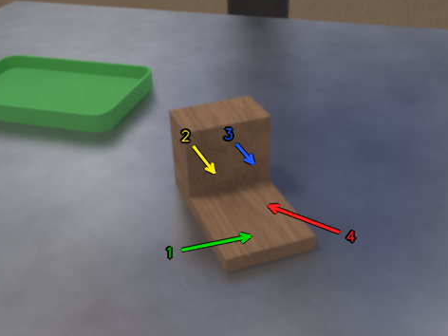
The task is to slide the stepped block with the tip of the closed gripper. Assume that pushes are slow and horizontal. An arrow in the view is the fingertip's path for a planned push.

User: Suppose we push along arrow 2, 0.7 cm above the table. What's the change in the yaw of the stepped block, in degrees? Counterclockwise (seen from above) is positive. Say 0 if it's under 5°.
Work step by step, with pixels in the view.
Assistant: The push goes from (194, 147) to (214, 172).
In the view, it goes mostly down.
The center of mass is at (227, 168). Projected to the push's height, it's at (227, 187).
The push's line passes through the center of mass.
Pushing down, through the center of mass, slides it with almost no turn.
Answer: 0
